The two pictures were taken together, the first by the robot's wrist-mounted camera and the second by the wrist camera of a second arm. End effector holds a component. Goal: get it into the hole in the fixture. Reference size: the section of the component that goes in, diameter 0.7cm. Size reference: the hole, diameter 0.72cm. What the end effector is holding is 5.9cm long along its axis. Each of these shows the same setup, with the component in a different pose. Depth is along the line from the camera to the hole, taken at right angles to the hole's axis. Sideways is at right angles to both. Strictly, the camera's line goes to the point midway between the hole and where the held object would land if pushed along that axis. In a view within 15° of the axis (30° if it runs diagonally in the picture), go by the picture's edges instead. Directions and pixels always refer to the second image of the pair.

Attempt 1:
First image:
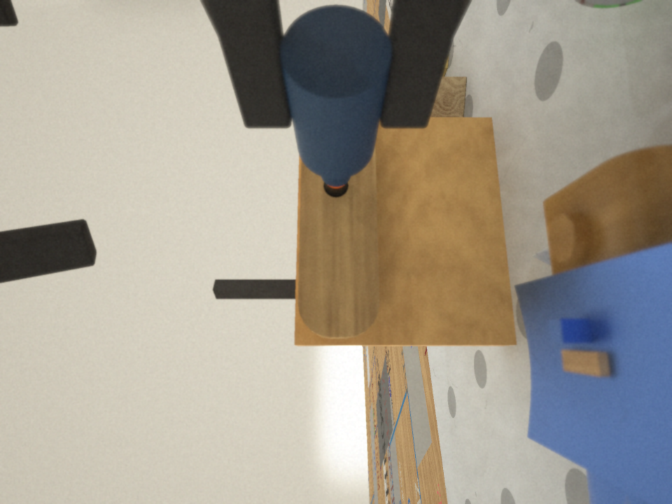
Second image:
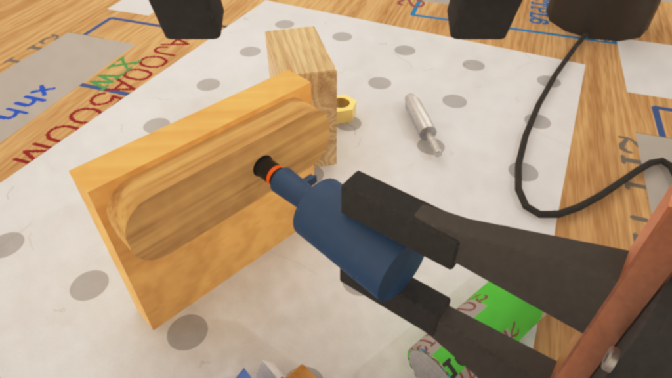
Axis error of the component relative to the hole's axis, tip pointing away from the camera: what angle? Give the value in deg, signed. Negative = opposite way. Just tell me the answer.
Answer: 0.0
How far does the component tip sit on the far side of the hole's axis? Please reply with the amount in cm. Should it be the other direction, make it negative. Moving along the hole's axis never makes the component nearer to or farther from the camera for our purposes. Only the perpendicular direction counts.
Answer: 0.00
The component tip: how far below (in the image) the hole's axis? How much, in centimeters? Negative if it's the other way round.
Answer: 0.00

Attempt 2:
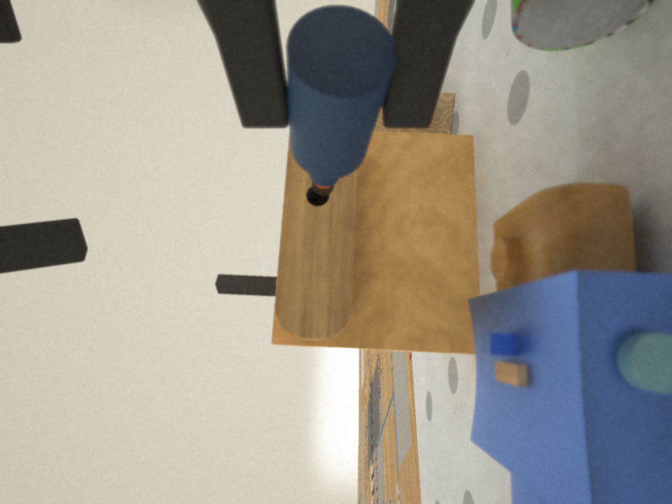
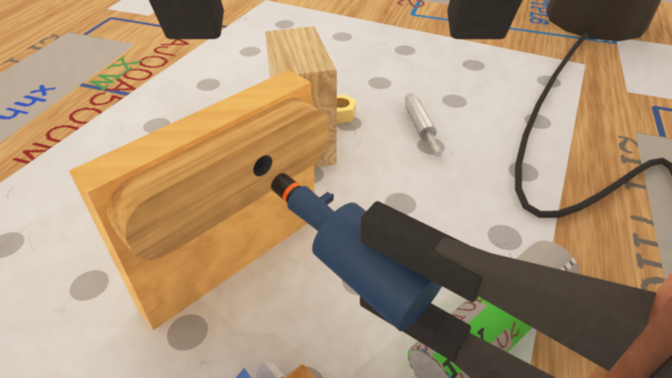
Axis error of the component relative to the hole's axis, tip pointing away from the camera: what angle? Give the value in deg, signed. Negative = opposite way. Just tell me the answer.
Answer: -4.5
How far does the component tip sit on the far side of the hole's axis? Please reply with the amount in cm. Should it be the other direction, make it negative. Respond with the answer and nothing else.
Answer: 0.16
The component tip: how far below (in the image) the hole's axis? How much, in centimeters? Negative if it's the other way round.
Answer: 0.10

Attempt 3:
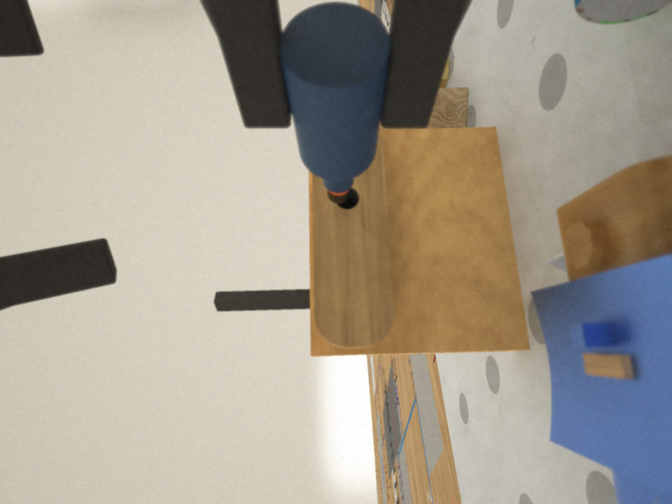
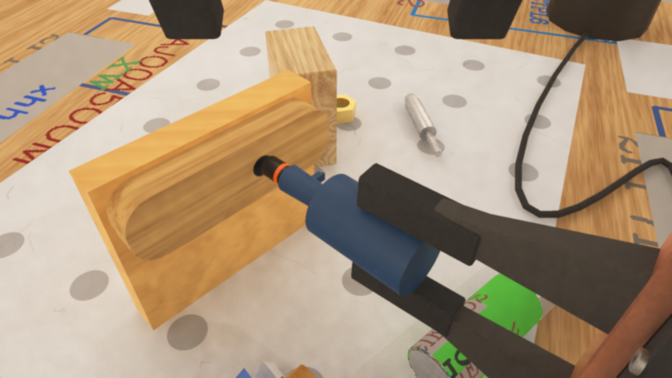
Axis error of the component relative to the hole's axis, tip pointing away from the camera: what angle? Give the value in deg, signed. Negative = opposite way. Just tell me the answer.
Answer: -1.2
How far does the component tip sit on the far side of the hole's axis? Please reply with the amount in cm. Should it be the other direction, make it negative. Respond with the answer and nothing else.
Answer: -0.24
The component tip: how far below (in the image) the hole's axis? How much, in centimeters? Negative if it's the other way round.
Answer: -0.13
